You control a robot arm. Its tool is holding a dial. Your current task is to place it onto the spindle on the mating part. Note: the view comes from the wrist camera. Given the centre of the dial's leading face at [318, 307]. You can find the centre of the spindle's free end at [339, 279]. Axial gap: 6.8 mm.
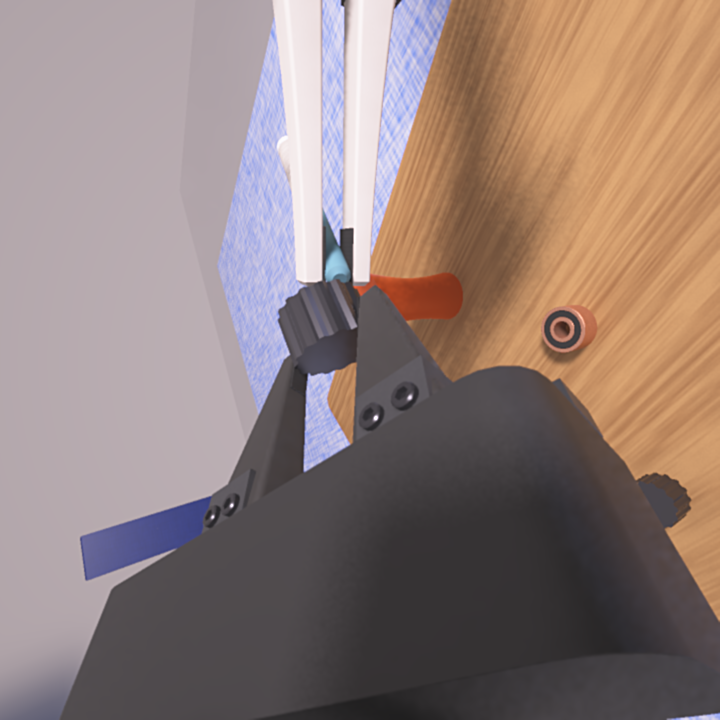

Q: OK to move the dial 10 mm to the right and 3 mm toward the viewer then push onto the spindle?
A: Not yet. Tilt the dial's back end 4.1° to the left and 18.9° toward the viewer, pivoting on its leading end. Then make that move, and guide it straight on.
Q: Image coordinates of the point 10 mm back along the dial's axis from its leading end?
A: [329, 332]
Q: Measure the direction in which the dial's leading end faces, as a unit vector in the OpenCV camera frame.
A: [-0.37, -0.85, 0.38]
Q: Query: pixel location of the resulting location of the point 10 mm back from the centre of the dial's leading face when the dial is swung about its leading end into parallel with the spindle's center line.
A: [324, 327]
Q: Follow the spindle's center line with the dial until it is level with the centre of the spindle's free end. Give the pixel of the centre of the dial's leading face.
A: [314, 295]
